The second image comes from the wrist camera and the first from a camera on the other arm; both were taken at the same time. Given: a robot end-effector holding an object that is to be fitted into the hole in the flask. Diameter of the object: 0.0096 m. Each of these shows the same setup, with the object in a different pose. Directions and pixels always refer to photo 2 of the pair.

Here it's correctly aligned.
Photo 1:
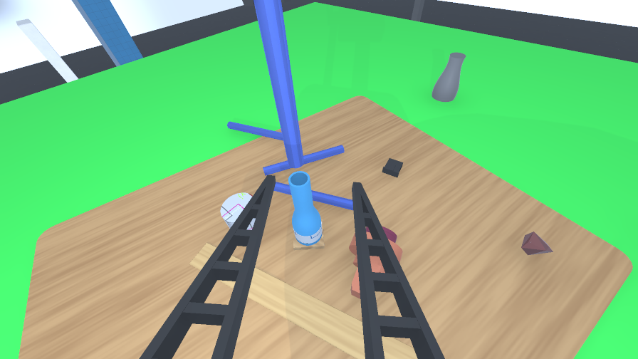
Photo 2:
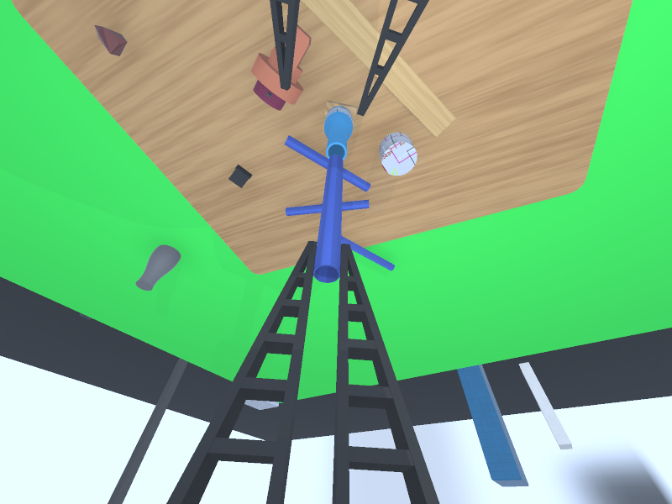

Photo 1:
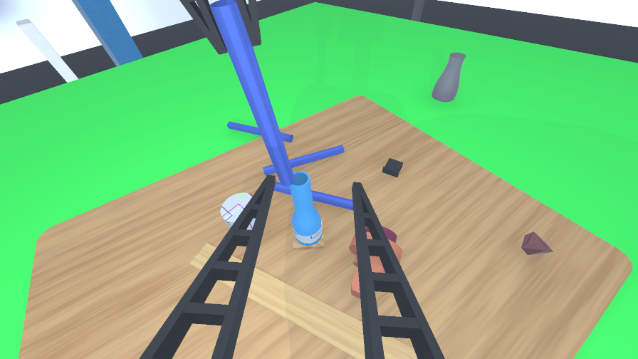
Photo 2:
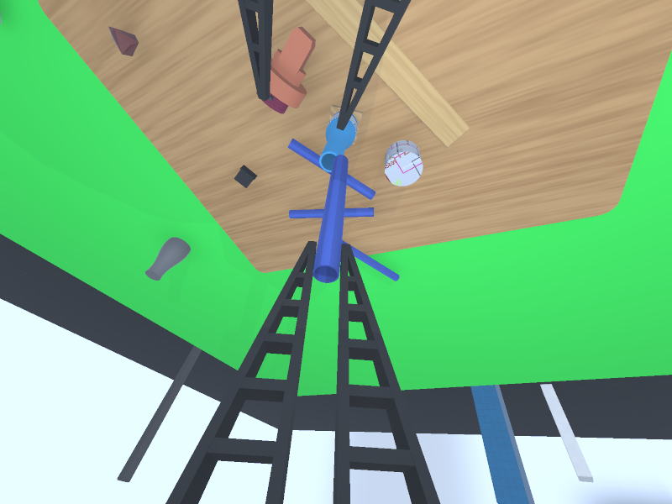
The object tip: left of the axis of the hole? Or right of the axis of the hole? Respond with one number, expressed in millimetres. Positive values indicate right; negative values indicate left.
6.5
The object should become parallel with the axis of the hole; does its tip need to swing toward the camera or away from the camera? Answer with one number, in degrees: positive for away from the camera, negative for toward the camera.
-2.0
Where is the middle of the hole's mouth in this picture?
(330, 162)

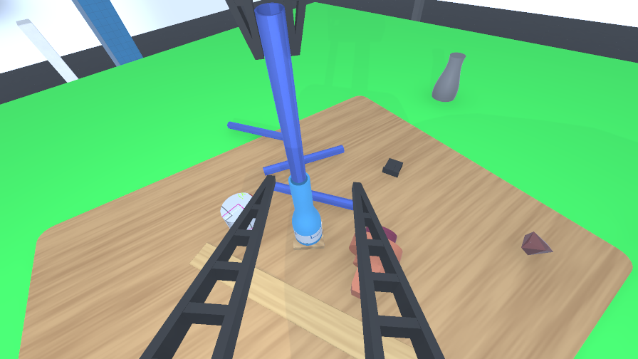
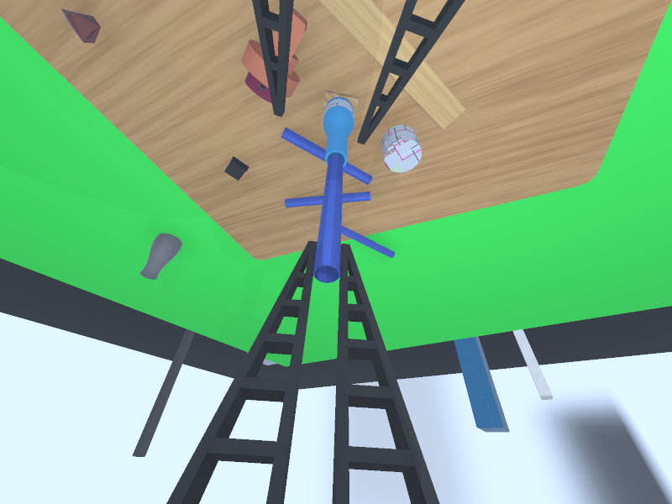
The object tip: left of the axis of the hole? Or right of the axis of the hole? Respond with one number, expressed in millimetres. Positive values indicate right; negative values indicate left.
-0.1
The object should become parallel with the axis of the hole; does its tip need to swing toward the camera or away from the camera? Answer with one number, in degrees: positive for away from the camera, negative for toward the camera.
-8.1
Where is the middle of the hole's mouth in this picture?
(335, 160)

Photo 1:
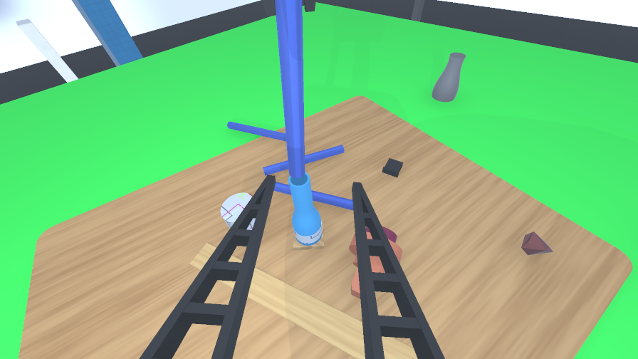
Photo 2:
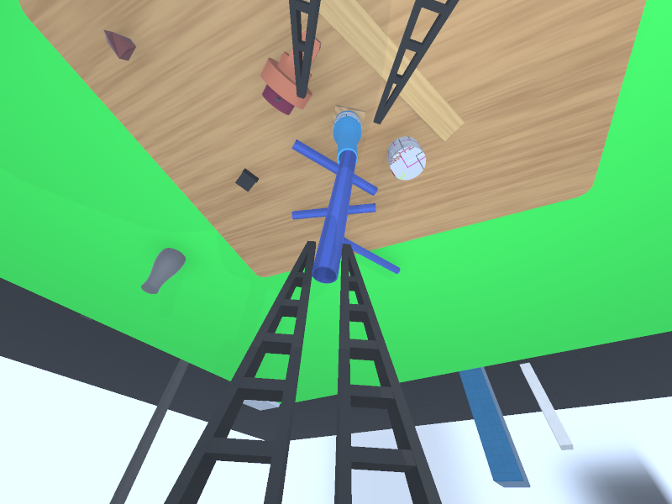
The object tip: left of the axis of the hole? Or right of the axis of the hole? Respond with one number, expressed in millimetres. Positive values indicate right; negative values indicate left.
1.0
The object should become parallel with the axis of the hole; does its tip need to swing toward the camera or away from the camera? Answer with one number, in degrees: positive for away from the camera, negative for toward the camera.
2.1
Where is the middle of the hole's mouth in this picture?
(347, 158)

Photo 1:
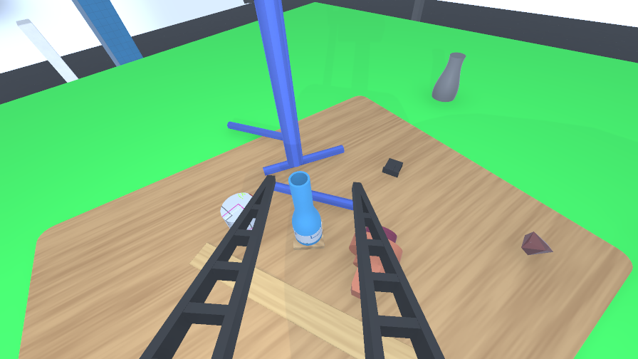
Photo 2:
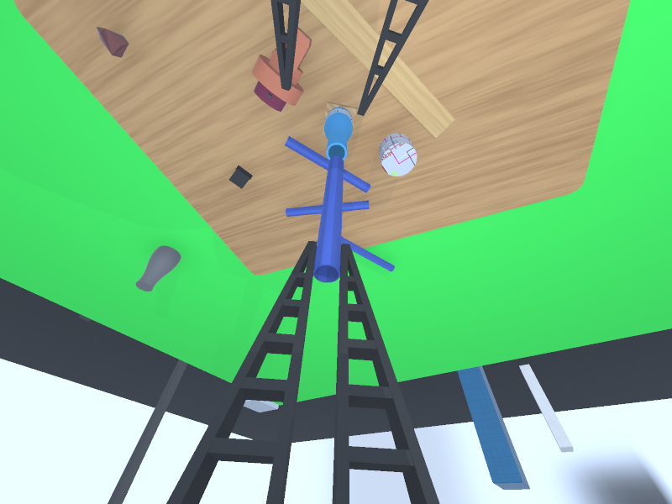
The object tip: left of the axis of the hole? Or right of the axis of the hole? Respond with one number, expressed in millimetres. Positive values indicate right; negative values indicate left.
0.3
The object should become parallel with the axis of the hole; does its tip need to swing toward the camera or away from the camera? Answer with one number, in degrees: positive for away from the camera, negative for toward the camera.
-0.1
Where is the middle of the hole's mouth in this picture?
(336, 153)

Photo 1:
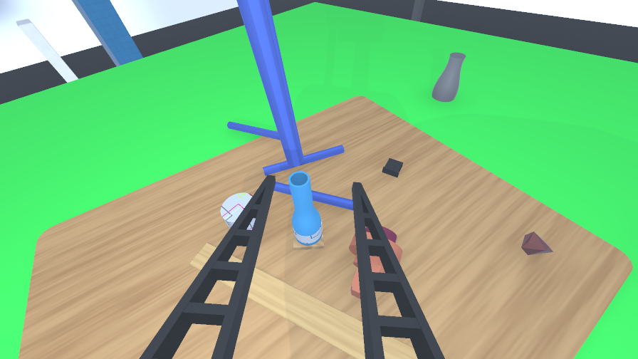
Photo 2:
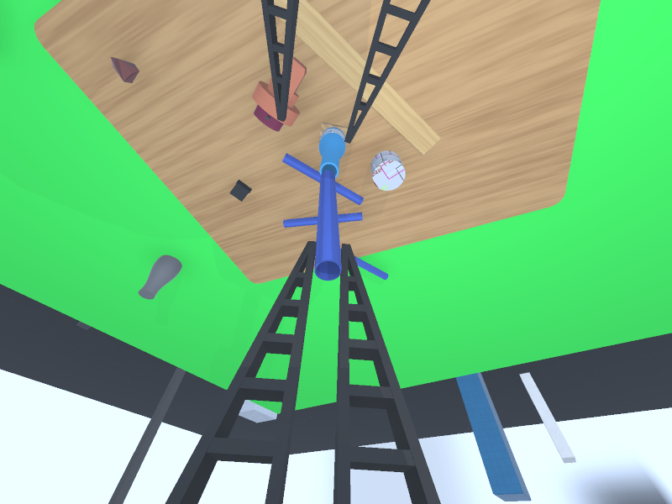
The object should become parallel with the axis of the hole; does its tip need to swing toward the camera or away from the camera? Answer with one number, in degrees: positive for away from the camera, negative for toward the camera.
-5.7
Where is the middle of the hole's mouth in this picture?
(329, 171)
